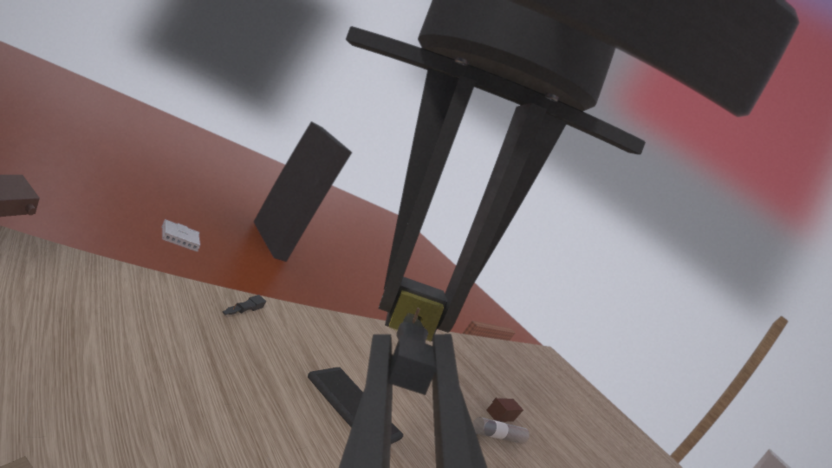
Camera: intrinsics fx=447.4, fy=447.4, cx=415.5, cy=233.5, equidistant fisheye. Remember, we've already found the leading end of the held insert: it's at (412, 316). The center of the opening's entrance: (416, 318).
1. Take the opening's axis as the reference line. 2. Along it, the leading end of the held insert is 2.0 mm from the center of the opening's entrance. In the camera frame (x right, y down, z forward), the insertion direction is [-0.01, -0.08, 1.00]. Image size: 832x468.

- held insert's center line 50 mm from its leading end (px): (412, 364)
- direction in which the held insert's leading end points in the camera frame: [-0.01, -0.08, 1.00]
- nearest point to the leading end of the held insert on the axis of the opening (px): (416, 319)
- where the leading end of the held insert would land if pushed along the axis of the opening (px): (412, 314)

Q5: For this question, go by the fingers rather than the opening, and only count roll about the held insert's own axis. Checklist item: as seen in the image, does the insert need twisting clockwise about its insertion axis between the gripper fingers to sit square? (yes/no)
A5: No

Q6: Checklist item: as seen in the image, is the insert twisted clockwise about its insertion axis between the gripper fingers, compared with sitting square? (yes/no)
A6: Yes

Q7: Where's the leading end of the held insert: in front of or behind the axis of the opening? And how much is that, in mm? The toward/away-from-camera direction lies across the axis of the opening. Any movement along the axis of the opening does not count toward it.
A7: in front, 1.3 mm

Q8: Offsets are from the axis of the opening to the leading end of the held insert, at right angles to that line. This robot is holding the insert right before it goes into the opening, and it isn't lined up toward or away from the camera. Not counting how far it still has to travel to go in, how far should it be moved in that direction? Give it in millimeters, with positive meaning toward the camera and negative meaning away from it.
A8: -1.3 mm

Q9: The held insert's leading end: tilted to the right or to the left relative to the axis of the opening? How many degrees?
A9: 0°

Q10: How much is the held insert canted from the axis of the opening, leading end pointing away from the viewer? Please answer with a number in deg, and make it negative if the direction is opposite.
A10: 0

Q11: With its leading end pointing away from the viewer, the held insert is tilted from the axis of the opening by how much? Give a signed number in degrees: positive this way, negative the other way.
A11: 0
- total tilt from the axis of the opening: 0°
